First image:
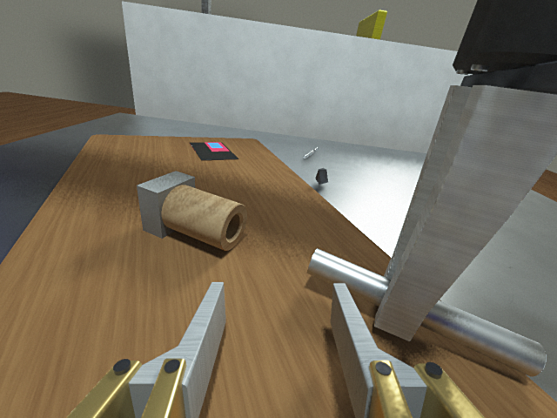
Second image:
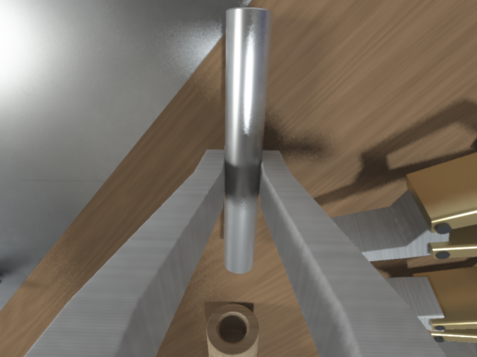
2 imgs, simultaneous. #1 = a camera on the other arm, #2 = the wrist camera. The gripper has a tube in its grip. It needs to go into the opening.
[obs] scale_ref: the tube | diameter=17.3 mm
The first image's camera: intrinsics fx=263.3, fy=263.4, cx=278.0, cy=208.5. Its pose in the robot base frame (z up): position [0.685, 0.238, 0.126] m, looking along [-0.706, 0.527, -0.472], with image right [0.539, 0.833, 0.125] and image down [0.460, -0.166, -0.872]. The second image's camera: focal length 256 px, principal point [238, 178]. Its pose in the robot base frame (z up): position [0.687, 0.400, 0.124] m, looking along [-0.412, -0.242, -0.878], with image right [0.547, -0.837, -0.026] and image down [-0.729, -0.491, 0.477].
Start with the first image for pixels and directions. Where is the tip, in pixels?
[312, 261]
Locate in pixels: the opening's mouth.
[234, 227]
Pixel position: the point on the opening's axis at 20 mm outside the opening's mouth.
[259, 236]
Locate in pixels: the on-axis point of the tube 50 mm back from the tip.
[390, 295]
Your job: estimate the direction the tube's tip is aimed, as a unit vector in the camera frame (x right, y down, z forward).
[-0.89, -0.35, 0.30]
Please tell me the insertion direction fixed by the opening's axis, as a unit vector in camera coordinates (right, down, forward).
[-0.90, -0.30, 0.31]
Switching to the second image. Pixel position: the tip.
[238, 262]
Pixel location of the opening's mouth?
[232, 327]
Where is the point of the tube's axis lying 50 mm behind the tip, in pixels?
[242, 184]
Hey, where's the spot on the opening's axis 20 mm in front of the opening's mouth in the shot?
[232, 308]
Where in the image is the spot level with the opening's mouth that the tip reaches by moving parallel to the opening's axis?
[238, 326]
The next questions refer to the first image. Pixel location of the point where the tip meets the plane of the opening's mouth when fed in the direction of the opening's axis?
[232, 230]
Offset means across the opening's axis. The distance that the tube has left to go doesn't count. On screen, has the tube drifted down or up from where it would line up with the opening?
Down
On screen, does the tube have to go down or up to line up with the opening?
Up
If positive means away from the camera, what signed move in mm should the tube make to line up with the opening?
+3 mm
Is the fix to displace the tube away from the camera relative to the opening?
Yes
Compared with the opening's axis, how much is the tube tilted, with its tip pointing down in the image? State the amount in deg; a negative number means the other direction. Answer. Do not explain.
-3
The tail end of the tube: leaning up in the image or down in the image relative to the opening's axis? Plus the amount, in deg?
down, 3°
